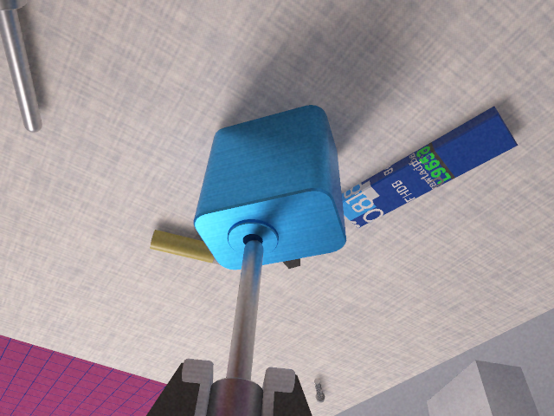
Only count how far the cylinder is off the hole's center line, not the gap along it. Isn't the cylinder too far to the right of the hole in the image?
Yes
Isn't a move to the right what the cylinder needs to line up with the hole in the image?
No
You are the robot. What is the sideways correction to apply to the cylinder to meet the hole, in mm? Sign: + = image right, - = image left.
-0.8 mm
